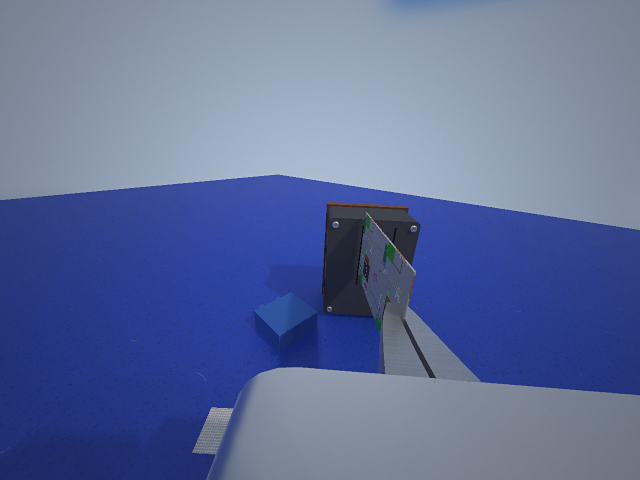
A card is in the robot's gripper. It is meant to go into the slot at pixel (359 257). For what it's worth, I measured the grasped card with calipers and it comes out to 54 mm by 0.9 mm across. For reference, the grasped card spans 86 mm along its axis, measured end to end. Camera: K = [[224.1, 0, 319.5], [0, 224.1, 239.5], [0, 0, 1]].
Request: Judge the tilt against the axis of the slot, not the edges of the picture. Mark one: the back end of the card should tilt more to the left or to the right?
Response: left
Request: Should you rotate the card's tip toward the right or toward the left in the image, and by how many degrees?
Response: Toward the right, 3°
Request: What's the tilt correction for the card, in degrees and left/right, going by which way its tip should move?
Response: 3° right
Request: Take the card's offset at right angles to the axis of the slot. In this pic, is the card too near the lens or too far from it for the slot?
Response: Too near
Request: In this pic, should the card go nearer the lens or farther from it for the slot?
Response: Farther
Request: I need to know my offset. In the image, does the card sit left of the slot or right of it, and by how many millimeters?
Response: Right of it, 5 mm
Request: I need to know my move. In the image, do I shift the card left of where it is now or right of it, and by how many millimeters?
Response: Left of it, 5 mm
